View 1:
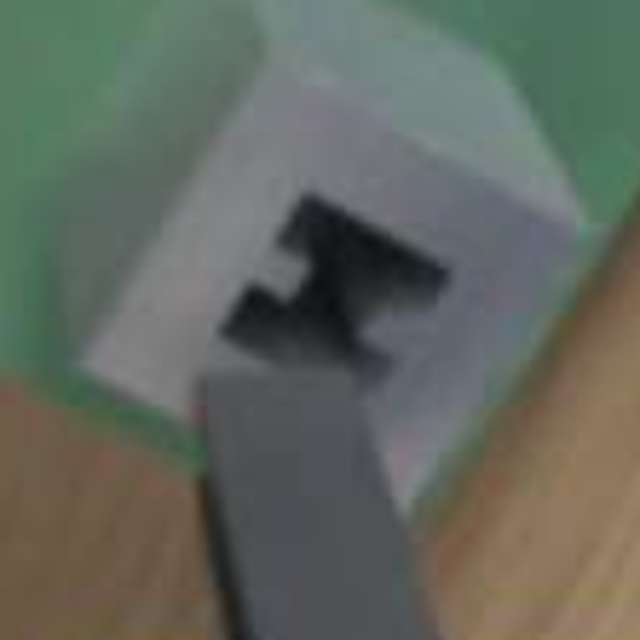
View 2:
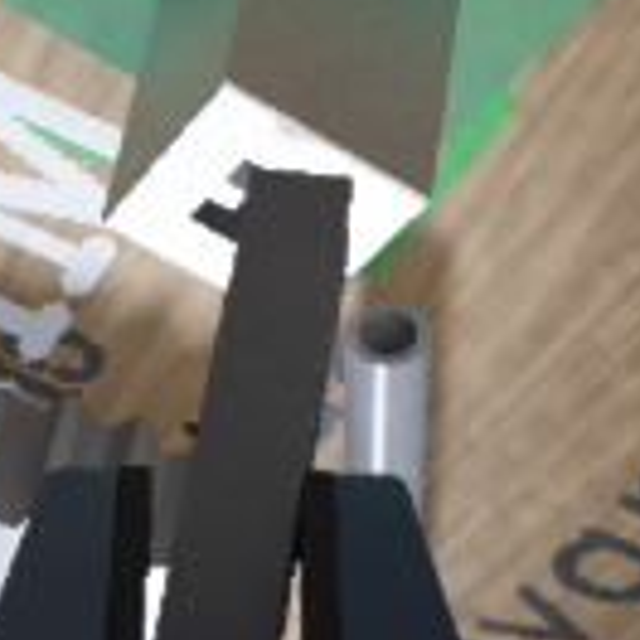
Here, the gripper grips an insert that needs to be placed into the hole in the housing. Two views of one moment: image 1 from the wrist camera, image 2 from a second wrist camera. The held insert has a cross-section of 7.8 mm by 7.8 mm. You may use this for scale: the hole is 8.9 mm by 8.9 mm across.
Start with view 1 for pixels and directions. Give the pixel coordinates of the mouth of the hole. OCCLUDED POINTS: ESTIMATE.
[335, 303]

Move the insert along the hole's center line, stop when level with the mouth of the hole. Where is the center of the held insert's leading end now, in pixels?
[263, 410]

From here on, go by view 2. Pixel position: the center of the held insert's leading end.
[302, 207]

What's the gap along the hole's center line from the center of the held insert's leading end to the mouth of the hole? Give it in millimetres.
4.4 mm

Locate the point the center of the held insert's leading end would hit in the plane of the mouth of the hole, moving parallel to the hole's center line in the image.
[309, 167]

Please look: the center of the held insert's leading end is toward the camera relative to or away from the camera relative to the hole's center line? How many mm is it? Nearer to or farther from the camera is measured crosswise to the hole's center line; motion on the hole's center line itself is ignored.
toward, 6.1 mm

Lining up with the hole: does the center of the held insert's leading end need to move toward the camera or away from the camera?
away

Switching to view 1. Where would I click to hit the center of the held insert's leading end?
[272, 442]

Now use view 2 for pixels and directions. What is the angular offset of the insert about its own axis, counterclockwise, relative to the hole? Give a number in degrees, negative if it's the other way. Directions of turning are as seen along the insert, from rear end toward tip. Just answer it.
32

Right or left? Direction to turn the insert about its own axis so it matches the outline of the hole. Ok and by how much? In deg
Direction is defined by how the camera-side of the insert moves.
right, 32 degrees

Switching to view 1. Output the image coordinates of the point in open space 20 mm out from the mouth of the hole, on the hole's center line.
[387, 452]

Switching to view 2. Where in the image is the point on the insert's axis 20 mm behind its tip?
[264, 406]

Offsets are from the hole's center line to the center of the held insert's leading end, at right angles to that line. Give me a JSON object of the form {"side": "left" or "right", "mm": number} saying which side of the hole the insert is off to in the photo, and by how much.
{"side": "right", "mm": 3.0}

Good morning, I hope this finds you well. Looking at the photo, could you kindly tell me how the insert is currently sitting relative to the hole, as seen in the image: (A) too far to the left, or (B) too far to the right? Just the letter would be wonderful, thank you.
B

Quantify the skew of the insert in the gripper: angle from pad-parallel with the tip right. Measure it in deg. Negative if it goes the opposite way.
8

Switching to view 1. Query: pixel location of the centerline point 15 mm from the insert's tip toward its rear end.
[305, 562]

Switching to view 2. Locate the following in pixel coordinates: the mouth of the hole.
[261, 214]

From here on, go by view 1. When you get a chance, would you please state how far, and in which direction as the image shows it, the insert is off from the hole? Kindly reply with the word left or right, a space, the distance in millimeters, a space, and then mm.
left 5.1 mm
